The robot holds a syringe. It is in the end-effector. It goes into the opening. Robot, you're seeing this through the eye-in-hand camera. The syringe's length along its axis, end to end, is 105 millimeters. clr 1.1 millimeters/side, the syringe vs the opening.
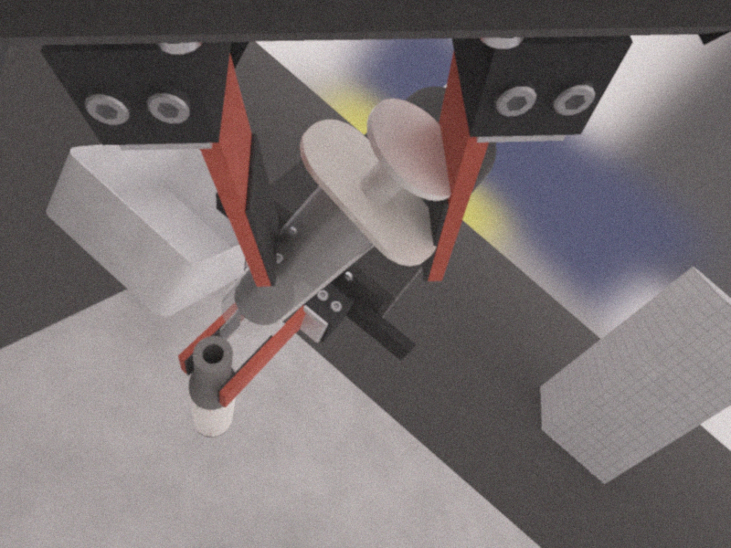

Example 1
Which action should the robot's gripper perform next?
Swing the syringe's back end 18° left, pivoting on its tip. Shift the syringe 4.3 mm left and 1.3 mm to the far side. Then guide it straight in.
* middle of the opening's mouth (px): (213, 353)
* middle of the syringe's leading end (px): (226, 332)
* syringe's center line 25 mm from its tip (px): (254, 305)
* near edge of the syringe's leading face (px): (226, 339)
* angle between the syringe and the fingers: 33°
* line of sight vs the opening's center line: 19°
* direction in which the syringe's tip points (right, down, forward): [-0.55, 0.42, 0.72]
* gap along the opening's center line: 25.9 mm
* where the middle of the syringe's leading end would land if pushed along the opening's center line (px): (224, 356)
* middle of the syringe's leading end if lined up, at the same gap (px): (213, 329)
